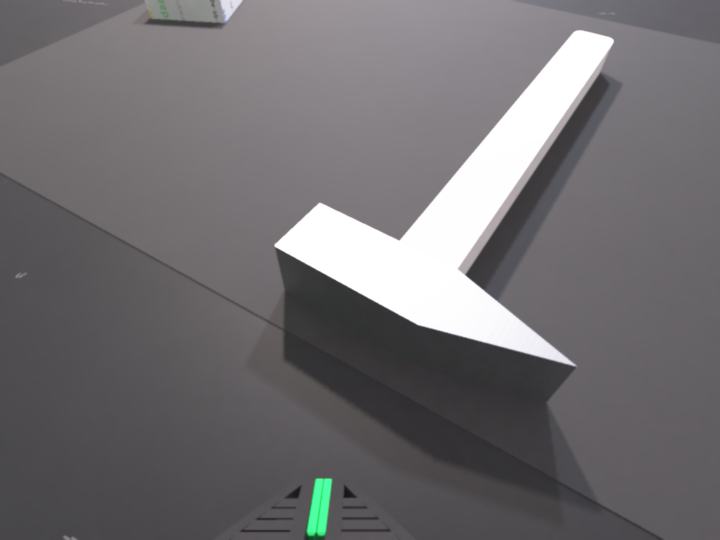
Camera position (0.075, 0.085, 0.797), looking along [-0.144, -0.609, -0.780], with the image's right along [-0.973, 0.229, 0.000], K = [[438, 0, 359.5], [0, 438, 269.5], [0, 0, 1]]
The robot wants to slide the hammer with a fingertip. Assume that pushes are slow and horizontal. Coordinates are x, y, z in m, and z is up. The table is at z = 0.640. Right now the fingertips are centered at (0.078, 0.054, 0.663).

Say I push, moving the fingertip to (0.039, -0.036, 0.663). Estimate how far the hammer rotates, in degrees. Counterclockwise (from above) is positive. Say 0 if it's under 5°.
-14
